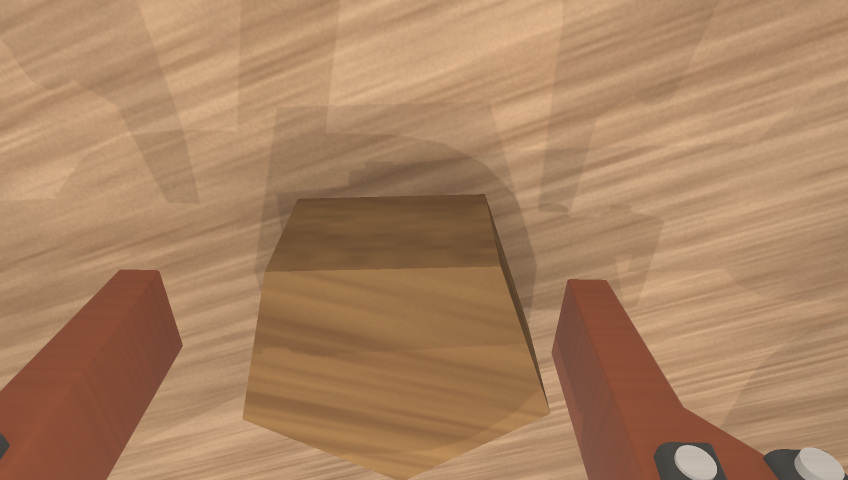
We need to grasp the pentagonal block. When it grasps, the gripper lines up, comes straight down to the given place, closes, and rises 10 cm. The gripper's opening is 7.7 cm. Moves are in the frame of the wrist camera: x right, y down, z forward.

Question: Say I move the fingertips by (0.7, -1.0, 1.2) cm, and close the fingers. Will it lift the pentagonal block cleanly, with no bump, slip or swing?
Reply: Yes

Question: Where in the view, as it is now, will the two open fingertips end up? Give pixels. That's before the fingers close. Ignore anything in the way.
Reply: (232, 255) and (577, 263)

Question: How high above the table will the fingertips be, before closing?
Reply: 1.1 cm

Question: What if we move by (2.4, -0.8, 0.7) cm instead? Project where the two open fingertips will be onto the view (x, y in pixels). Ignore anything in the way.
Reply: (303, 269) and (663, 277)
